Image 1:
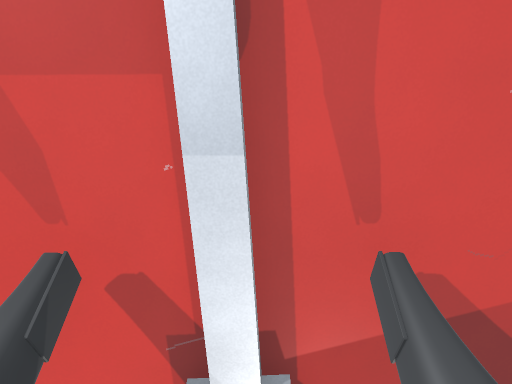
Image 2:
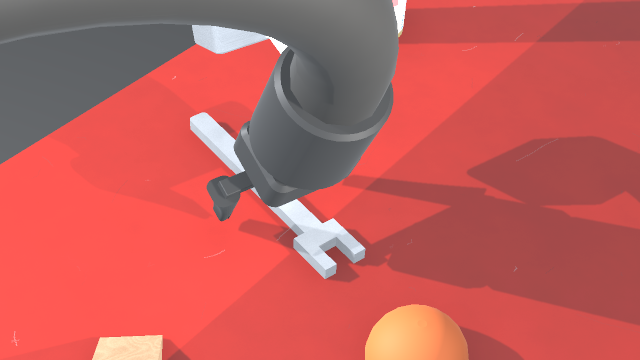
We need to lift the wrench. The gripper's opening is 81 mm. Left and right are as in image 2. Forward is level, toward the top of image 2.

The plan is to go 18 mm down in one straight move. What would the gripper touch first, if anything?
The table
